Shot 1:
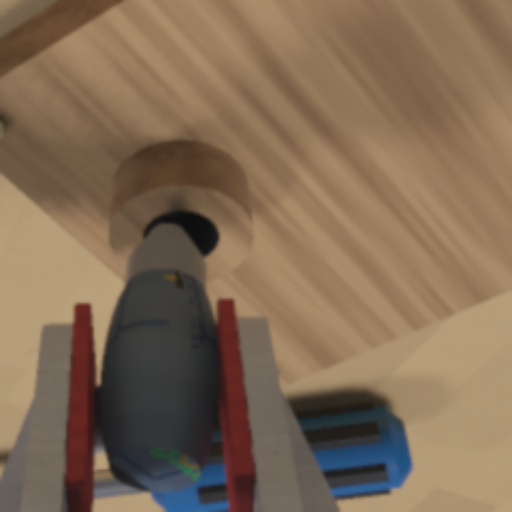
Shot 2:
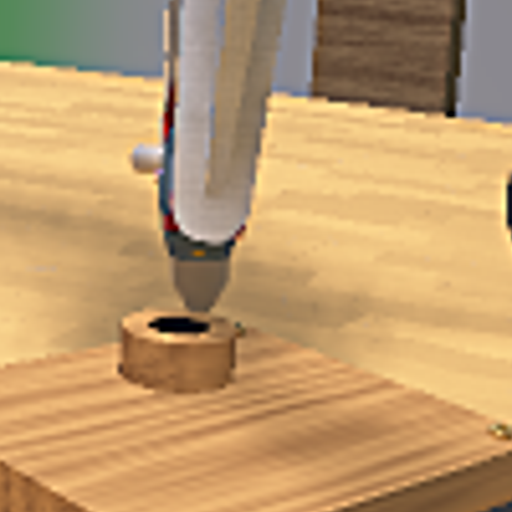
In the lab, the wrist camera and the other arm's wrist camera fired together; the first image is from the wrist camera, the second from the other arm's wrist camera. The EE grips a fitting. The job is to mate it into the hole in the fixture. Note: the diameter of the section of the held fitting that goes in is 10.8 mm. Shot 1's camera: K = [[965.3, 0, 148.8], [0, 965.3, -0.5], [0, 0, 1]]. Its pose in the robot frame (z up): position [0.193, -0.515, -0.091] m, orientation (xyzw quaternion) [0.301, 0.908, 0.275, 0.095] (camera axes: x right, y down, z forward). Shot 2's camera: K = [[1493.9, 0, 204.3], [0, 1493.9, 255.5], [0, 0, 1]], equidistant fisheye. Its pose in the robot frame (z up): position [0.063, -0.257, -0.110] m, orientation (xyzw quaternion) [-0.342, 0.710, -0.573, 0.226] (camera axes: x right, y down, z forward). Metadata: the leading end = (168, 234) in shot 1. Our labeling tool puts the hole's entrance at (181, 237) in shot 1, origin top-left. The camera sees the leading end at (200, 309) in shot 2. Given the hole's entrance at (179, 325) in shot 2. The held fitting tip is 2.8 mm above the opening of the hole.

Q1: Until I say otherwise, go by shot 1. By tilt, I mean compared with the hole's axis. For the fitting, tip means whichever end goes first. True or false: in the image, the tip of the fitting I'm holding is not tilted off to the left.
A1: True
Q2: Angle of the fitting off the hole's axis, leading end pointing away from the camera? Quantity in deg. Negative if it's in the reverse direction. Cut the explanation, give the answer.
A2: -4
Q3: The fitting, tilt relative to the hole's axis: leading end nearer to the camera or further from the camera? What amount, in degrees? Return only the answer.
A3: 4 deg nearer
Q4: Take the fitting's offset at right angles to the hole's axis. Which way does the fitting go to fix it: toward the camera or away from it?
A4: Away from the camera, 3.7 mm.
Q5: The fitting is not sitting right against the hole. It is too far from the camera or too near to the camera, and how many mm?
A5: Too near to the camera, by 3.7 mm.
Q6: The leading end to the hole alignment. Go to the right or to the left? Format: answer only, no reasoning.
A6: Right
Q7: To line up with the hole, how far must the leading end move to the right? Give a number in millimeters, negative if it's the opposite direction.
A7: 1.8
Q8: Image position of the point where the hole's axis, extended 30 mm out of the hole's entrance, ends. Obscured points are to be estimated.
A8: (186, 432)
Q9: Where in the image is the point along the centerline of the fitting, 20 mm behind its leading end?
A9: (160, 365)
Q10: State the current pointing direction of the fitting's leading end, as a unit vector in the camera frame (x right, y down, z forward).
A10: [0.06, -0.61, 0.79]
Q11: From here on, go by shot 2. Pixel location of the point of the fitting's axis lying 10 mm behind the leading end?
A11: (200, 254)
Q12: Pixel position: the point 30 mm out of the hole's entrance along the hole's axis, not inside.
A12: (190, 160)
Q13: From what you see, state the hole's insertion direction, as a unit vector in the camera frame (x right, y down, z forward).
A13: [-0.07, 0.97, 0.24]
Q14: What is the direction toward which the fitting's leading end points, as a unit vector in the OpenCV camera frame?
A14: [0.00, 0.98, 0.19]
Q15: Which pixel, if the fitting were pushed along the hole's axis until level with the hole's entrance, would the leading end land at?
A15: (198, 323)
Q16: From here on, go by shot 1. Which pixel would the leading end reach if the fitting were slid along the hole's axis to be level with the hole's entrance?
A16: (168, 219)
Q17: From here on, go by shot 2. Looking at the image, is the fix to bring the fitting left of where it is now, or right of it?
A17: The fix is to bring it left.
